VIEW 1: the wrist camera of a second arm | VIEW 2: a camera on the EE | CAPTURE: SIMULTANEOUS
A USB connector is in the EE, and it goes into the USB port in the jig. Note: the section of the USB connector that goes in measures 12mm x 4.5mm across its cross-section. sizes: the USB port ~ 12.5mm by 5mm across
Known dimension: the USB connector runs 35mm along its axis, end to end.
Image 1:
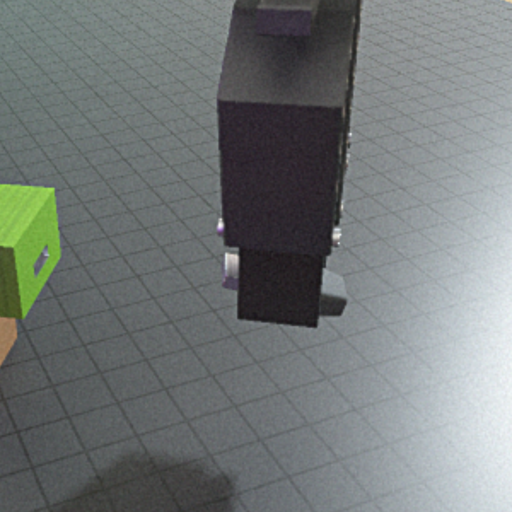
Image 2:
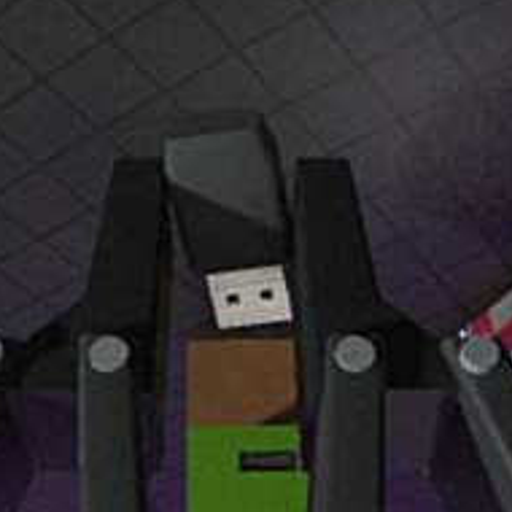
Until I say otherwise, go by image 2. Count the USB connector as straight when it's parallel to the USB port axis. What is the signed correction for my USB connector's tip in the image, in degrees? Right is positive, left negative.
-12°
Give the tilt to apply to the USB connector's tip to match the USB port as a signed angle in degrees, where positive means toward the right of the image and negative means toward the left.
-12°
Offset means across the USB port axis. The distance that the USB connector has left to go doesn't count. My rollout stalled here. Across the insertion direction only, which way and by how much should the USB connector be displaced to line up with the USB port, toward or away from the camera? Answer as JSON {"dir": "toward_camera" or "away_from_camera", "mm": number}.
{"dir": "away_from_camera", "mm": 0.9}
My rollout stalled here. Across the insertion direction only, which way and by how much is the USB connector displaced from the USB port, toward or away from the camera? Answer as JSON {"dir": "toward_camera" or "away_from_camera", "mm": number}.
{"dir": "toward_camera", "mm": 0.9}
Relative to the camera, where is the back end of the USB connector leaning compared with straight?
Away from the camera
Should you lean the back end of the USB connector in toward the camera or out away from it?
toward
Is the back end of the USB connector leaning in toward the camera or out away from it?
away
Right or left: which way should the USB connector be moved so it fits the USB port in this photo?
right
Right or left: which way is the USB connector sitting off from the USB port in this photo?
left
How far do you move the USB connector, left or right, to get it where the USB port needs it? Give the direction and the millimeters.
3.8 mm right
